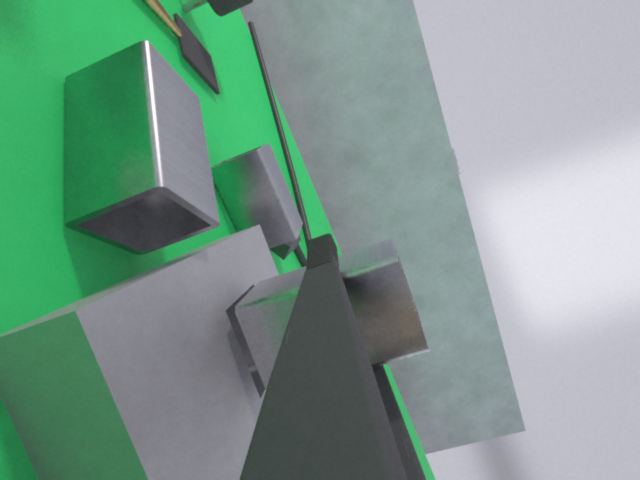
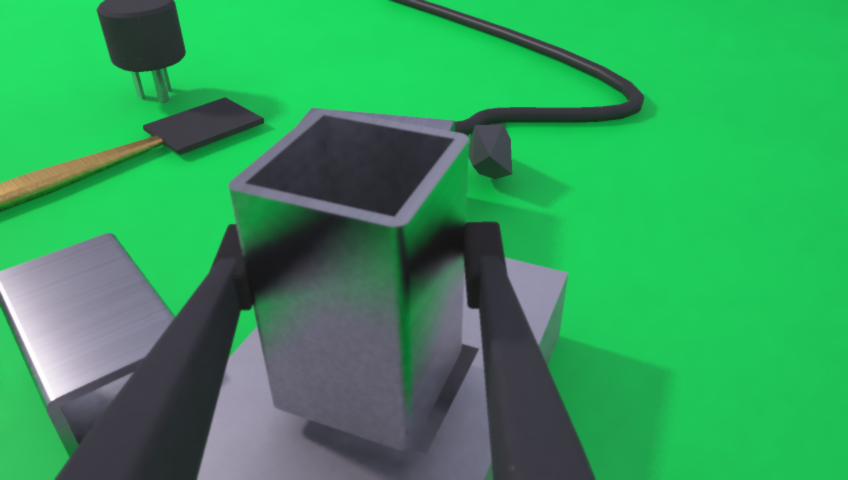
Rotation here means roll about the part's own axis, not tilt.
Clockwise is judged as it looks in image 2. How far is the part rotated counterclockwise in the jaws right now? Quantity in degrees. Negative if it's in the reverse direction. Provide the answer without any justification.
-22
